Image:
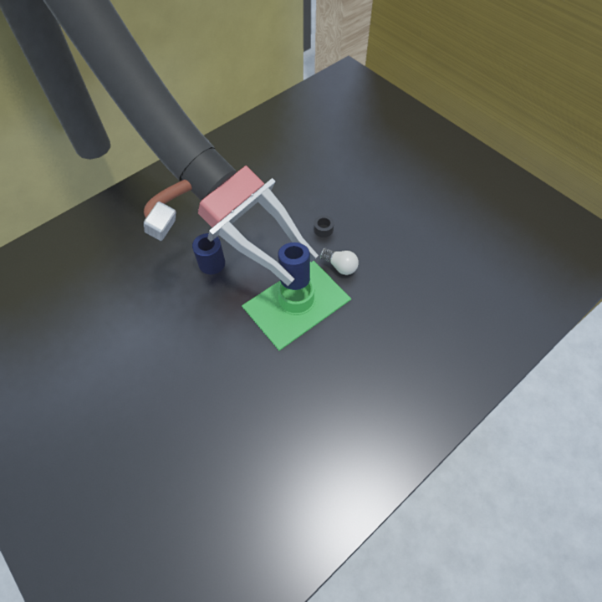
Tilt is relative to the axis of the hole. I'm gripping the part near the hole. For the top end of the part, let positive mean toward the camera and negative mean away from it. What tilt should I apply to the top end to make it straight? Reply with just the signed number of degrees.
10

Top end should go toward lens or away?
toward

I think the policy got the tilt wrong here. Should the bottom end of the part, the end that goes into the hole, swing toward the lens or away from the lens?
away
